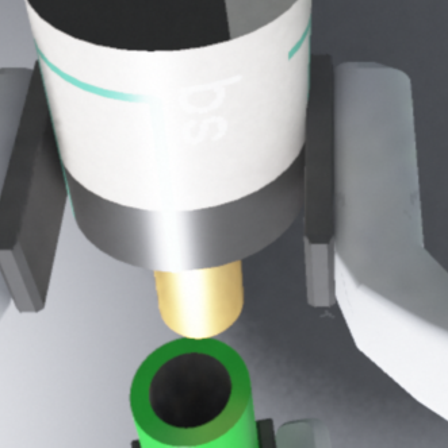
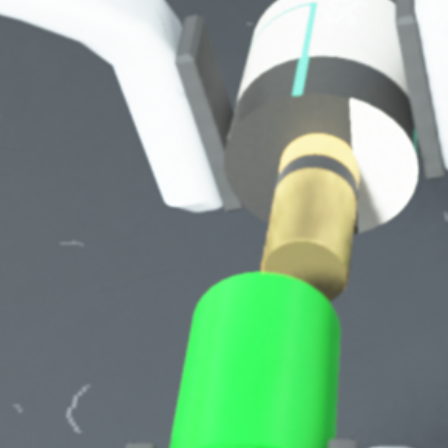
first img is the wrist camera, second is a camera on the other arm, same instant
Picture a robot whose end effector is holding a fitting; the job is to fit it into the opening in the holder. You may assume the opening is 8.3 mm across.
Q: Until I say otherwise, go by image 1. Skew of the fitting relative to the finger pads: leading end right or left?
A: Left
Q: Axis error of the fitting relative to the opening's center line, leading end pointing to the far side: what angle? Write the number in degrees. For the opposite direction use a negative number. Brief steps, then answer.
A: If it were straight, the fitting would be seen about 33° from end-on
It's seen about 33° from end-on
Its back end leans 33 - 33 = 0°
Answer: 0
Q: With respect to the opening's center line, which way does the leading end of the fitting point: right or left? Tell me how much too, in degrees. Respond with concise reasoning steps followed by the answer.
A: Leading end at x=201, y=302
30 mm back along its center line: x=180, y=81
If it were straight, that would be at x=165, y=86
The difference has a component of 15.3 px right
At about 13.55 px/mm, that's 15.3 / 13.55 = 1.1 mm
Its back end leans asin(1.1 / 30) = 2° that way, so its leading end points left
Answer: Left, 2°
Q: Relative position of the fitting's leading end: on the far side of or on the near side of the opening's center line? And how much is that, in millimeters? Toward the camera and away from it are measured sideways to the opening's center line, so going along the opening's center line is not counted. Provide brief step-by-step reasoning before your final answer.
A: Image 1: leading end at x=201, y=302, opening at x=190, y=389
Image 2: leading end at x=304, y=274, opening at x=267, y=331
Let g be the gap along the axis, d the offset away from image 1's camera, and s the offset to the right in image 1
s ≈ 2.5 mm
In image 1 it looks 7.4 mm out along the axis: 0.48 g + 0.88 d - 0.02 s = 7.4
In image 2 it looks 5.4 mm out along the axis: 0.65 g - 0.75 d + 0.08 s = 5.4
Solving: g = 10.9 mm, d = 2.5 mm
Answer: Far side, 2.5 mm
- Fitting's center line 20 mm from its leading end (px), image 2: x=322, y=154
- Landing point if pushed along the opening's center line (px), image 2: x=297, y=355
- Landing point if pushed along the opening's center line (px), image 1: x=211, y=361
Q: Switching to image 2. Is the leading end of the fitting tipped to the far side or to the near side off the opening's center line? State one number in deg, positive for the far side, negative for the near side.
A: 0
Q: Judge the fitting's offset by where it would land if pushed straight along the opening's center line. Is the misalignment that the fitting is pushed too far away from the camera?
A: Yes
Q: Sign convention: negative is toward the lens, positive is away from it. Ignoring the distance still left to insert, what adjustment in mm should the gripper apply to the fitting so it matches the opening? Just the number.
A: -2.4
